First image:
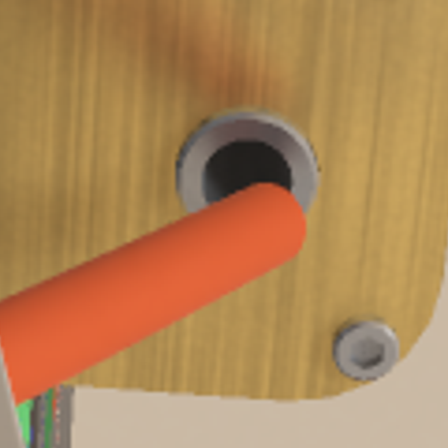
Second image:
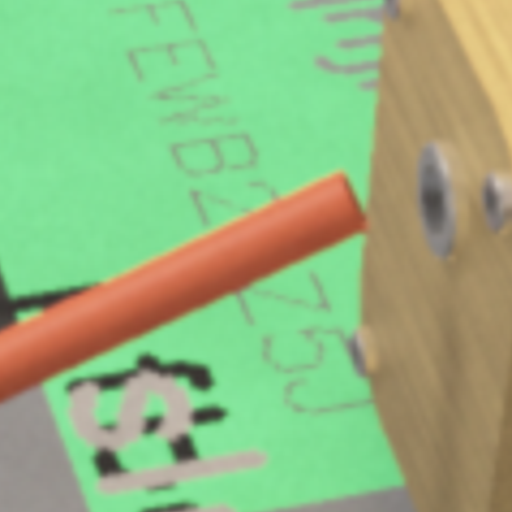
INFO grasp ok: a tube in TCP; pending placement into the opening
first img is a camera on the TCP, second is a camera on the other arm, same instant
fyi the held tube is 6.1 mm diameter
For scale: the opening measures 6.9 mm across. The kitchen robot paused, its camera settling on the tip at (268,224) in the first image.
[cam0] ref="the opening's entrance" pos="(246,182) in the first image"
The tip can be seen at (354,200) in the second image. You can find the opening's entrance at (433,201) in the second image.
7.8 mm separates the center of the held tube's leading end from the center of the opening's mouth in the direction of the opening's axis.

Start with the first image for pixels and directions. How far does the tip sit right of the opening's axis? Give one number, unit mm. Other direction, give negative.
1.5
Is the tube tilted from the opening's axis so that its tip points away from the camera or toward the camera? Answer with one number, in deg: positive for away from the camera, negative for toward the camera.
9
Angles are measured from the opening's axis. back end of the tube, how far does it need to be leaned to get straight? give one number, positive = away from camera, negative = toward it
+9°
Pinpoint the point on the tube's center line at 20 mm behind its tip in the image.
(130,293)
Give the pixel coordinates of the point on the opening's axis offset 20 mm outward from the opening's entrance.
(248,293)
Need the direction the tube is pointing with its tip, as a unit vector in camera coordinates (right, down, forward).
[0.63, -0.16, 0.76]
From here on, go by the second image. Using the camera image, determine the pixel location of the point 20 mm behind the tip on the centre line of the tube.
(163,291)
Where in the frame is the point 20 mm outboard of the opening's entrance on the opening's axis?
(225,230)
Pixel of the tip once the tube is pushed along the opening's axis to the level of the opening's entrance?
(434,189)
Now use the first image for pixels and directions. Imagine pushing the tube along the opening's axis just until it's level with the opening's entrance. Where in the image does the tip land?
(266,184)
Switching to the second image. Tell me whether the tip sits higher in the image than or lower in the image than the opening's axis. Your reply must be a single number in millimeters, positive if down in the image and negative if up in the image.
-1.1
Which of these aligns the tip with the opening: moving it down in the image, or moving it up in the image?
down
